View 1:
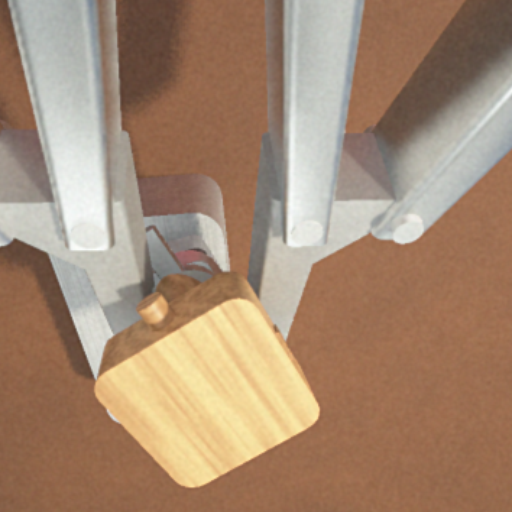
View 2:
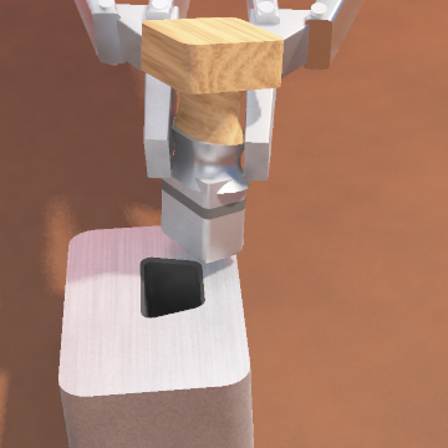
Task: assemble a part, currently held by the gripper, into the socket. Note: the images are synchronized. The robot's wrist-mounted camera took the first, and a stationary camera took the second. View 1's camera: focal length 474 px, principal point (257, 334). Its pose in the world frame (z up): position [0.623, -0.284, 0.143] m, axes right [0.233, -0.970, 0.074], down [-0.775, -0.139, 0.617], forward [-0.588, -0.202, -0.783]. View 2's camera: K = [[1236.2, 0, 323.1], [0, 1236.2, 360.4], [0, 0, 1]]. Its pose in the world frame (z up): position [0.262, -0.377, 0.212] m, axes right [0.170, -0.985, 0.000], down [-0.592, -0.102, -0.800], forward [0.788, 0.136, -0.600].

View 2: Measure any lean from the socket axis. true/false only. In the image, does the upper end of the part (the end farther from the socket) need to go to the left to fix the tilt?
true

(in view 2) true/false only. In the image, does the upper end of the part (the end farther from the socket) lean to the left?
false

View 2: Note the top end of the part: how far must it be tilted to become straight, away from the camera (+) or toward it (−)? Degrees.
-10.0°

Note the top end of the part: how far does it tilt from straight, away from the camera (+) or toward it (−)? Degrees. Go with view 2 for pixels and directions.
10.0°

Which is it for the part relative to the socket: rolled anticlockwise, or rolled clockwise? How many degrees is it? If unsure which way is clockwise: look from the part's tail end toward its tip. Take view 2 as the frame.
anticlockwise, 24.5°

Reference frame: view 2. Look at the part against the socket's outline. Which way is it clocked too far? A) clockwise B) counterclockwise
B

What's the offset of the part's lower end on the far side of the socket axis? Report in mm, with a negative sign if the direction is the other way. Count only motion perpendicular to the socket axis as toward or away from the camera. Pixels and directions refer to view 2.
15.2

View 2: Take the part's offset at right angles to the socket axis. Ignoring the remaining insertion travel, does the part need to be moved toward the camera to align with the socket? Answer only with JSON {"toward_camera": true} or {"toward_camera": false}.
{"toward_camera": true}

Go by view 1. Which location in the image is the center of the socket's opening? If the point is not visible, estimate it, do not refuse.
(171, 316)

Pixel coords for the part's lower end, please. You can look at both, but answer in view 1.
(196, 276)

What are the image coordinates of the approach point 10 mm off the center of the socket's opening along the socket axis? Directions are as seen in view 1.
(169, 337)

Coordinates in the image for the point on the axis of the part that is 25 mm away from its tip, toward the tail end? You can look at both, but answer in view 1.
(201, 314)

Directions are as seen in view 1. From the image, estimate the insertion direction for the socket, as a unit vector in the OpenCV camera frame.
[-0.07, -0.62, 0.78]

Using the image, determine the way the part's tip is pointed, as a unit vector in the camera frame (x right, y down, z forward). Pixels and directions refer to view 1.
[-0.16, -0.46, 0.87]

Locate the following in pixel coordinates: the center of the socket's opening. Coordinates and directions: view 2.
(172, 285)

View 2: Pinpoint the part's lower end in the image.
(204, 243)

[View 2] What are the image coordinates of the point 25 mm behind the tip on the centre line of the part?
(207, 158)

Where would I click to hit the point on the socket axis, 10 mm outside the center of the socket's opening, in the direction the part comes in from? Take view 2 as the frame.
(169, 254)

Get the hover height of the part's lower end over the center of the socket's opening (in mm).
3.4 mm

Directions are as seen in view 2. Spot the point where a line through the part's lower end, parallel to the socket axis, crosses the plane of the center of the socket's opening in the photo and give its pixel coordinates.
(205, 253)

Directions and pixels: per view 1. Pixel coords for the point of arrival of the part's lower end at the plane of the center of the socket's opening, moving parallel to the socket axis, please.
(196, 270)

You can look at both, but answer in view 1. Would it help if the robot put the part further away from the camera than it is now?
Yes

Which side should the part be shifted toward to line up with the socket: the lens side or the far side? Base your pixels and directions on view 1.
the far side
